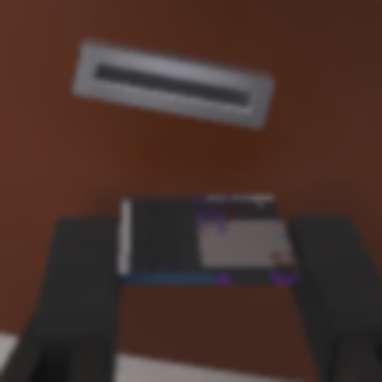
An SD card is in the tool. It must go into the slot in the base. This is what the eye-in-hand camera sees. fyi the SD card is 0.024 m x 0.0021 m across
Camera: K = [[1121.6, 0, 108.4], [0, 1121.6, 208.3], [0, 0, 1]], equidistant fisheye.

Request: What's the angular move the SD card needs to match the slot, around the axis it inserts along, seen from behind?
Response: 12 degrees clockwise
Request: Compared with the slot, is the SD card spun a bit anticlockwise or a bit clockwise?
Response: anticlockwise
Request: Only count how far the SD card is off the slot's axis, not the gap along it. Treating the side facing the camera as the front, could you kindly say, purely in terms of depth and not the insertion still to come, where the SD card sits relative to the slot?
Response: Behind it
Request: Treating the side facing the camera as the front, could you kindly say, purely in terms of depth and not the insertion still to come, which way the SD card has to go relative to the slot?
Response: Toward the front
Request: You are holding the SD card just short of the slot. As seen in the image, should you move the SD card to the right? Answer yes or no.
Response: No
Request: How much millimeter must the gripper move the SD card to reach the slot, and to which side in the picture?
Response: 1.7 mm to the left
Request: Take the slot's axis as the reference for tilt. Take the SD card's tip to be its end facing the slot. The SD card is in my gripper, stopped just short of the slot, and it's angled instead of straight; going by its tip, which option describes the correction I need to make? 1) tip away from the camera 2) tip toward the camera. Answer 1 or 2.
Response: 2
